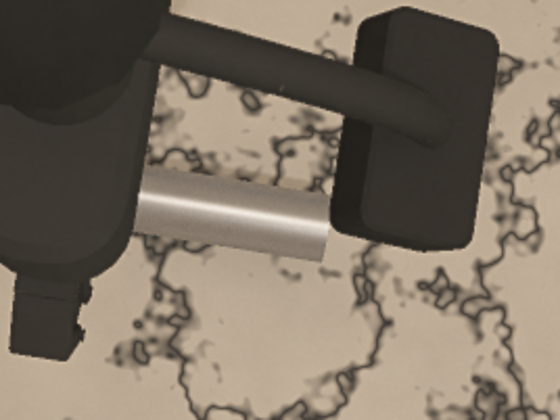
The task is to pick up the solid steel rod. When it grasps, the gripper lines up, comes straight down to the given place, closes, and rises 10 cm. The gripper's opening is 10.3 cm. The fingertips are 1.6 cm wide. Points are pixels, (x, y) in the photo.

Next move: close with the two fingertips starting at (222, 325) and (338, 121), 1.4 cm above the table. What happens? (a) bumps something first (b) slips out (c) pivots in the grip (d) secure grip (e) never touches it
c
